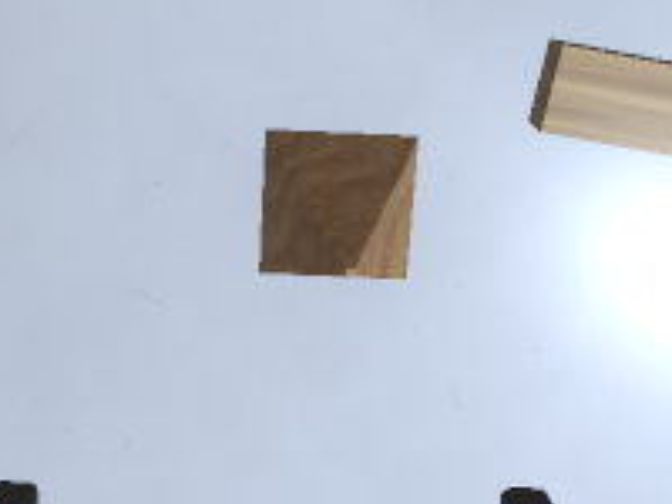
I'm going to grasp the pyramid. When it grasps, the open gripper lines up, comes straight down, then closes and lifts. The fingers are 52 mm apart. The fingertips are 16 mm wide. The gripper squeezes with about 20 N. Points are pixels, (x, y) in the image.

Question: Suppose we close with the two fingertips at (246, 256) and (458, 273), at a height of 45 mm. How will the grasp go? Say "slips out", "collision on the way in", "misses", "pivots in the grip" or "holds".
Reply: holds
